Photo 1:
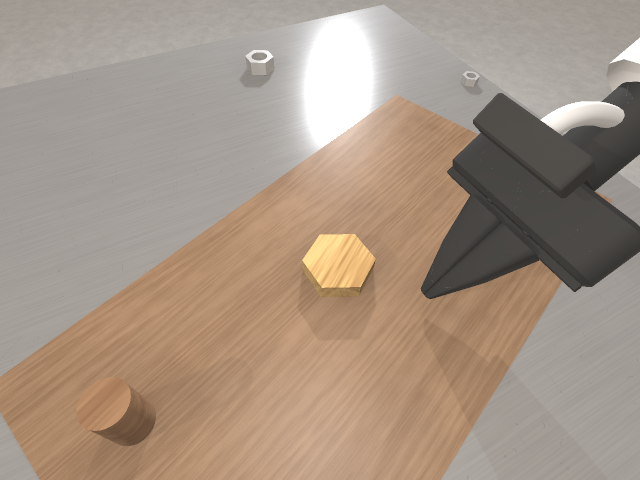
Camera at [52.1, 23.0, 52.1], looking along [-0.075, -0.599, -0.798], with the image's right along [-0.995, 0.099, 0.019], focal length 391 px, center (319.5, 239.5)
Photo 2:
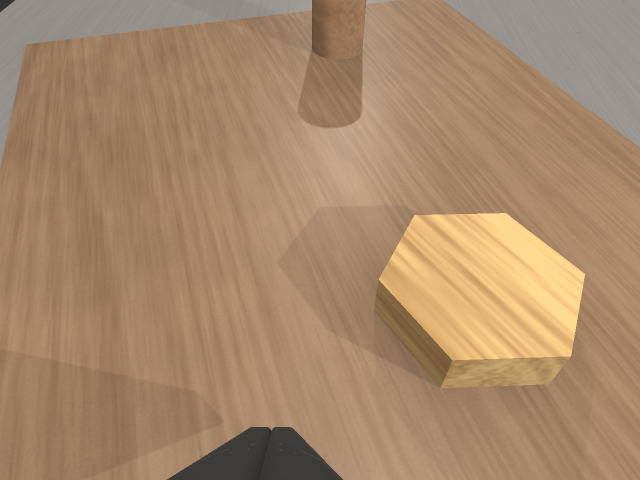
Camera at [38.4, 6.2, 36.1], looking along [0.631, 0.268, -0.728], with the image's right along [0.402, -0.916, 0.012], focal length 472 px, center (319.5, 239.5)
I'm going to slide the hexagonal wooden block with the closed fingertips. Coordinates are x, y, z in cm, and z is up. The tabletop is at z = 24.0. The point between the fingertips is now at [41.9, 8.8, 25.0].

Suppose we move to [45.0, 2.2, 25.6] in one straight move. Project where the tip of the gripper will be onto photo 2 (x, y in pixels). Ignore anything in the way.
[591, 418]

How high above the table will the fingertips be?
1.6 cm

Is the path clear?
Yes

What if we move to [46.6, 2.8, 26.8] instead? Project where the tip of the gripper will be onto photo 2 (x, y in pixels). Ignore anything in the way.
[589, 325]

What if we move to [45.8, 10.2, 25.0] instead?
[292, 293]

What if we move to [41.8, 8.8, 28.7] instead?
[255, 361]

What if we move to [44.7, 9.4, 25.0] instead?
[299, 331]
